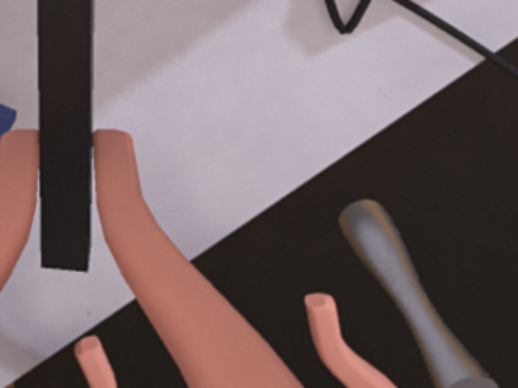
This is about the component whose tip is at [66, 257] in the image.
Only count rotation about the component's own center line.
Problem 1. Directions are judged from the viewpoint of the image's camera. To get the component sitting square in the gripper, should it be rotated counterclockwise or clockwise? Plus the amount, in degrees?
7° counterclockwise
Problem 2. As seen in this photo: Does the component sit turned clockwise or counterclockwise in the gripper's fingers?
Clockwise
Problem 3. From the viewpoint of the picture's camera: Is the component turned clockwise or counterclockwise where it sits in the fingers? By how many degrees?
7° clockwise
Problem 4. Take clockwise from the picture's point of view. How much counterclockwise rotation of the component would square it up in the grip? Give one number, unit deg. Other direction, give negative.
7
